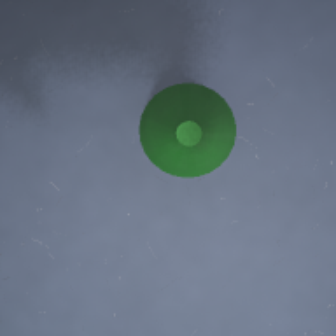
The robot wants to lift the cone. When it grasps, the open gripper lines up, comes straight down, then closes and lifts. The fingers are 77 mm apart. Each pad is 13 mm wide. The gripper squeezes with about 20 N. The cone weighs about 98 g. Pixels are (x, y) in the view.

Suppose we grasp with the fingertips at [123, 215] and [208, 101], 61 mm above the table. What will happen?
It's held firmly, and lifts cleanly.
